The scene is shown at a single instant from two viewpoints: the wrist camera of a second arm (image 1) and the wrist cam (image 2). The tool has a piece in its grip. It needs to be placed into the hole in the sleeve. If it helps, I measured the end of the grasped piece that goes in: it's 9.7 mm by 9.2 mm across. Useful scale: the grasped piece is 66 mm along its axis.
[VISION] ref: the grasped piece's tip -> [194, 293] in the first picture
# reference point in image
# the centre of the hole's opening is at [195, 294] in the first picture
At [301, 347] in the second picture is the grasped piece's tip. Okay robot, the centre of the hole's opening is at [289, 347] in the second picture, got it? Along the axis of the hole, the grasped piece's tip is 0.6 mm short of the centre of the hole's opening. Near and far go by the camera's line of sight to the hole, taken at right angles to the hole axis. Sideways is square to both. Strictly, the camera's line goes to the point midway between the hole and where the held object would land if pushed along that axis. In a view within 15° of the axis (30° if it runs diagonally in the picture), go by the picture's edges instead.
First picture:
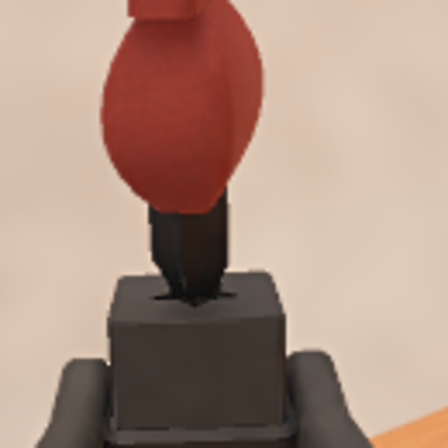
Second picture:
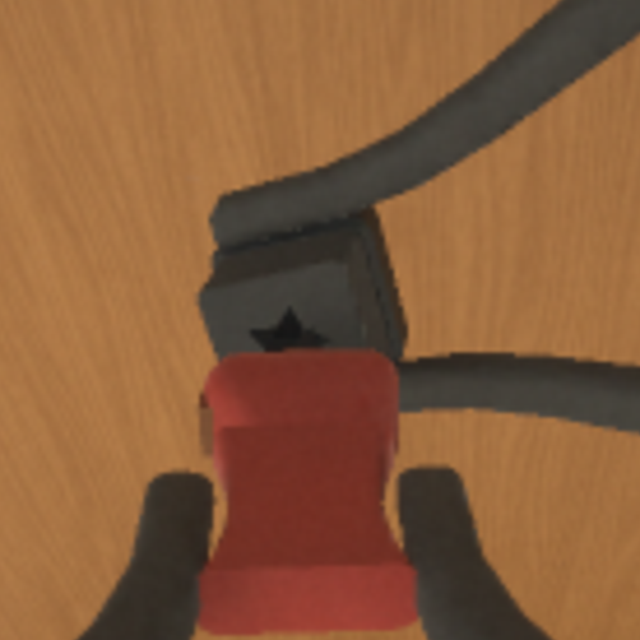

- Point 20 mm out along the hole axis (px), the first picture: [189, 130]
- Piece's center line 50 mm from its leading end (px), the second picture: [305, 516]
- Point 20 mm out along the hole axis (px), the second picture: [260, 409]
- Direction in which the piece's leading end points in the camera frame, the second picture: [-0.02, -0.48, 0.88]
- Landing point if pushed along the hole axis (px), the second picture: [302, 345]
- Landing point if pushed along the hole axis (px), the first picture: [194, 298]

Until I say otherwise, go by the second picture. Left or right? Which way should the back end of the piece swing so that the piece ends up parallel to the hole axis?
Left

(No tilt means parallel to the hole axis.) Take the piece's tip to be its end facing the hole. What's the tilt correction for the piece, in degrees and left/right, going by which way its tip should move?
8.5° right

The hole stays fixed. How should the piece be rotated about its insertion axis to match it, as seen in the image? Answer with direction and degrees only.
counterclockwise 14.3 degrees

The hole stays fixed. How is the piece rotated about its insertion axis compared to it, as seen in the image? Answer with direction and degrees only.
clockwise 14.3 degrees

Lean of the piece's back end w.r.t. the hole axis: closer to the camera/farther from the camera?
Closer

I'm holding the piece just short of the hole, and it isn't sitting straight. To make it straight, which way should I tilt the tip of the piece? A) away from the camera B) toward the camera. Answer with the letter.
B

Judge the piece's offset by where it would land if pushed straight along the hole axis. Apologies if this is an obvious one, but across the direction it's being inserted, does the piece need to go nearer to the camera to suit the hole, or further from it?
further

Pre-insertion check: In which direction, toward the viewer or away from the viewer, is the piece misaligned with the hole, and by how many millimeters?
Toward the viewer, 1.1 mm

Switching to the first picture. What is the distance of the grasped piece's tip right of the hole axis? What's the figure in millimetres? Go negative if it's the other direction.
-0.1
